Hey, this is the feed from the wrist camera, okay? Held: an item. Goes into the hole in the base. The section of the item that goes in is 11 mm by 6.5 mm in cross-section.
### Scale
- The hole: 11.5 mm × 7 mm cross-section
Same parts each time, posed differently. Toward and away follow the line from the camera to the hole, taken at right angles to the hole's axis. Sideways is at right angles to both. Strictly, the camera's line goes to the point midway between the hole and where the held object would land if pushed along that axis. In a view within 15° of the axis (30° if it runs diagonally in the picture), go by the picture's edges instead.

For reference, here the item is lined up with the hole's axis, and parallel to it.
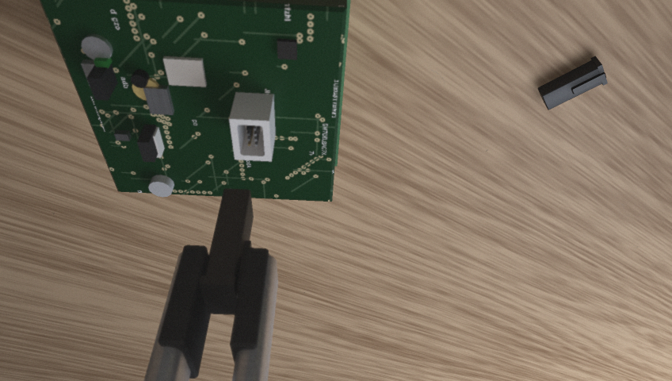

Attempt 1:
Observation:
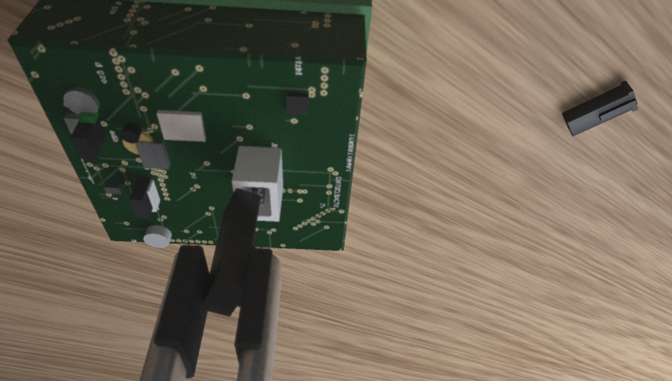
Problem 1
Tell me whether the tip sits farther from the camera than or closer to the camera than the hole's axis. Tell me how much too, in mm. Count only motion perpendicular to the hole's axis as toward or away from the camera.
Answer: Farther, 1.0 mm
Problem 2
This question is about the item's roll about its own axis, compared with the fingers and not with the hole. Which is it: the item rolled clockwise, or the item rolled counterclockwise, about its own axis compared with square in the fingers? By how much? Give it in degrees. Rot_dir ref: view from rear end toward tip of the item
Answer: Clockwise, 23°
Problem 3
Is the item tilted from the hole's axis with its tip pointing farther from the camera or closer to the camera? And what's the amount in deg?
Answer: Farther, 3°

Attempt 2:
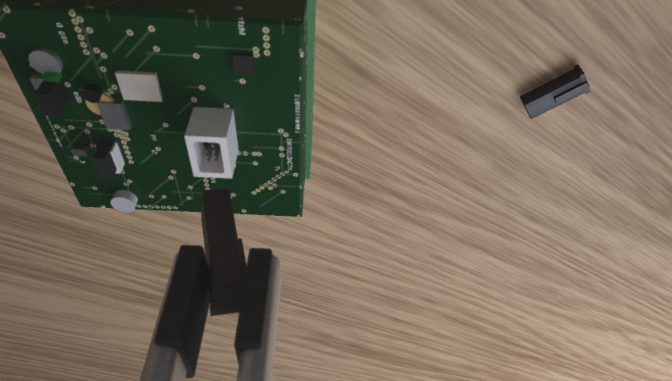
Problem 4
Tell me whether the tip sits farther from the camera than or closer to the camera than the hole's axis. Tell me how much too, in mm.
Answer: Closer, 1.6 mm
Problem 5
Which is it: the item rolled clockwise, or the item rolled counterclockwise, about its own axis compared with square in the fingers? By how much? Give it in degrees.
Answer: Clockwise, 10°

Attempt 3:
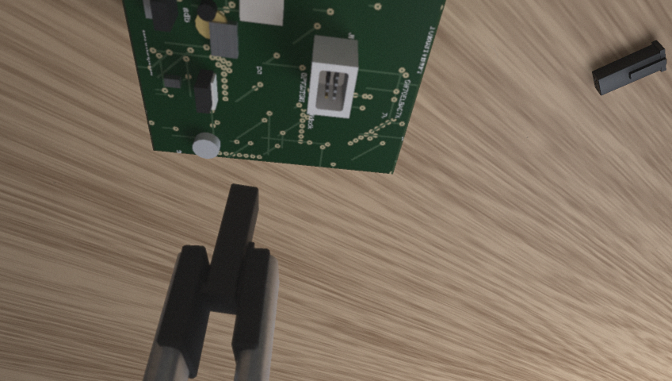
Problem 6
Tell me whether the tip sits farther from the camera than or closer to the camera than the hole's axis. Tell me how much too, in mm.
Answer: Farther, 20.2 mm
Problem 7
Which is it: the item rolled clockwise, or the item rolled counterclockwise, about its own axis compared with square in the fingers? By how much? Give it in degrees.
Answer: Clockwise, 4°
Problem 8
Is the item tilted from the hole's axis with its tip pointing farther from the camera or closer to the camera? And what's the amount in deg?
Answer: Closer, 11°
